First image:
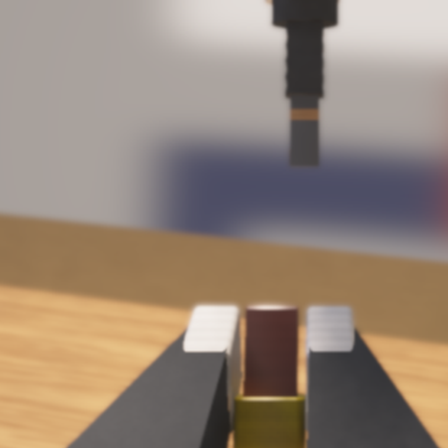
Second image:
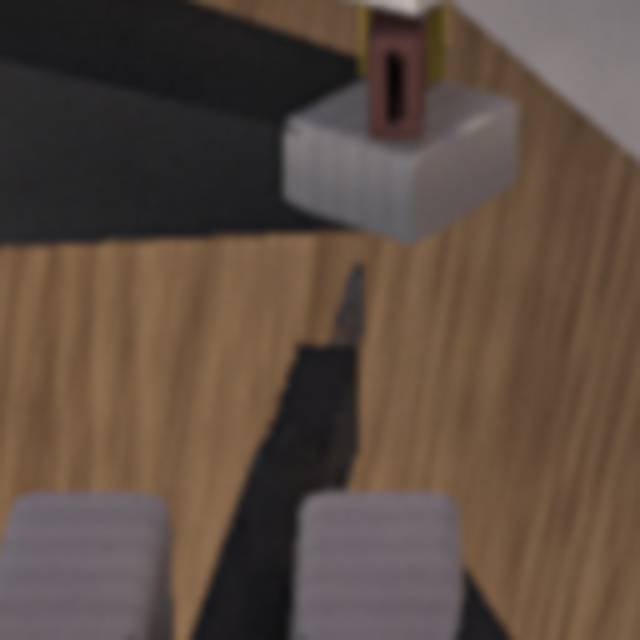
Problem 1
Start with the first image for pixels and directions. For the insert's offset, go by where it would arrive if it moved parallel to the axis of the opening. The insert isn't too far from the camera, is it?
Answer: No, it isn't.
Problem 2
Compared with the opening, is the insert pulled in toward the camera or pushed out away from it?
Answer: Pulled in
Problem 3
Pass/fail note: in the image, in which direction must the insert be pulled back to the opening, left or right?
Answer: Left
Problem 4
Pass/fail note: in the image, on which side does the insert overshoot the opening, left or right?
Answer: Right
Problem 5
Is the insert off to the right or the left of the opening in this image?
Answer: The right
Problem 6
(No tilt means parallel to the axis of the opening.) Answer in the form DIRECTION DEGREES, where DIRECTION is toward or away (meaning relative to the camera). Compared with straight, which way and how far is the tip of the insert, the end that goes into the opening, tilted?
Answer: away 4
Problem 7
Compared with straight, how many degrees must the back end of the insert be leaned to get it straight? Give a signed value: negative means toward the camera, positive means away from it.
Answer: +4°
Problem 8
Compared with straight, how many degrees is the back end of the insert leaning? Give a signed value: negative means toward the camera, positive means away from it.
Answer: -4°
